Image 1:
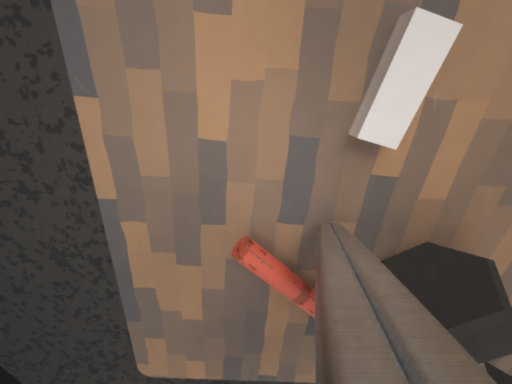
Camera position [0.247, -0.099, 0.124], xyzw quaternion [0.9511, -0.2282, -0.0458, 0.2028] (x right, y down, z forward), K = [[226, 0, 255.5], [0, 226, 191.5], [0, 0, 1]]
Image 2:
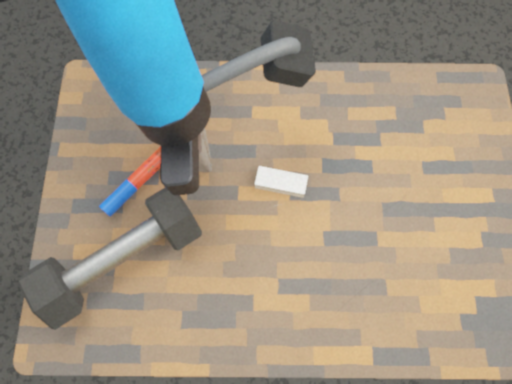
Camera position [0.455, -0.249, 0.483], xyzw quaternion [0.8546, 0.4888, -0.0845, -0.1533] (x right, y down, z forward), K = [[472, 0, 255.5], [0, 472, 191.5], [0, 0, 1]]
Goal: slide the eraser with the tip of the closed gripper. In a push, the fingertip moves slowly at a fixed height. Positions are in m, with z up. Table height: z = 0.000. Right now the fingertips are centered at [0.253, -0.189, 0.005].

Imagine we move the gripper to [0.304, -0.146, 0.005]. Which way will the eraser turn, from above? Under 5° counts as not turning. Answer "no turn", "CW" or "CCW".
CCW
